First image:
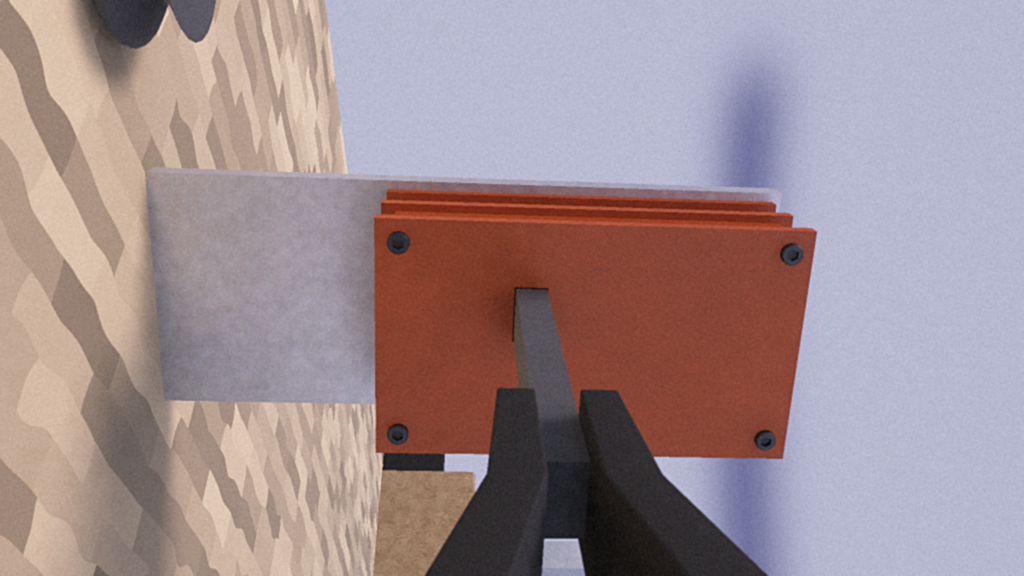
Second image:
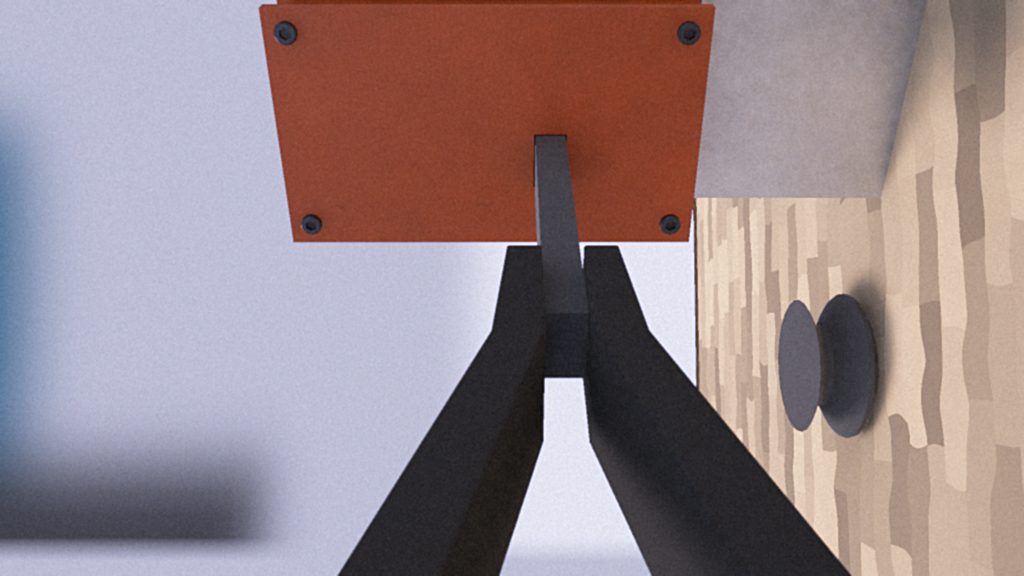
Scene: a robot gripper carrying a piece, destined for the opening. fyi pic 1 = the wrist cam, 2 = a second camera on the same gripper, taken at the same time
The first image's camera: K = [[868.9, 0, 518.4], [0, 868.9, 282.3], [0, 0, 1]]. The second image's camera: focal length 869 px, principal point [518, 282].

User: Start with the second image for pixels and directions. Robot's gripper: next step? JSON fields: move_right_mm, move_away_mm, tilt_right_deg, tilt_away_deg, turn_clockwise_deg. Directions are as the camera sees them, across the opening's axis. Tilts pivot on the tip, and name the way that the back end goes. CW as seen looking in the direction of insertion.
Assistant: {"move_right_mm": 0.0, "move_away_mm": 0.0, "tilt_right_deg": 0, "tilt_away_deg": 0, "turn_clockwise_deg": 0}
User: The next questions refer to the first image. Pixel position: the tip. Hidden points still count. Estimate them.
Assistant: [530, 315]
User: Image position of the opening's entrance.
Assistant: [530, 315]
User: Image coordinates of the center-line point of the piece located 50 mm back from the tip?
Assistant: [546, 410]
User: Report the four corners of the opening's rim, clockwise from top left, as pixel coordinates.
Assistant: [514, 287], [548, 288], [545, 342], [512, 342]
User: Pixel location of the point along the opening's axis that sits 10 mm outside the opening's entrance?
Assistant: [532, 330]
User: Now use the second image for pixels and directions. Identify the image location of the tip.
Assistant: [549, 161]
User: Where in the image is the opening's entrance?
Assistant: [549, 161]
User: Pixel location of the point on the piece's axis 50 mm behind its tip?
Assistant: [558, 259]
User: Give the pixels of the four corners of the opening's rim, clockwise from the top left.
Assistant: [533, 134], [566, 134], [565, 187], [533, 187]
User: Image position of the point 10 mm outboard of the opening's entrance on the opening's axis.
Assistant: [551, 177]
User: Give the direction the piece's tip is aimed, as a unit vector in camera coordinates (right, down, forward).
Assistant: [0.00, -0.50, 0.86]
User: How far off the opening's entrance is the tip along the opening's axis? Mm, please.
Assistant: 0.2 mm
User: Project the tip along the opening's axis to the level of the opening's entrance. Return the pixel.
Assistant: [549, 161]
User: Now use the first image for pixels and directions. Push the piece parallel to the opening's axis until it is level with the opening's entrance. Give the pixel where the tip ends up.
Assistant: [530, 315]
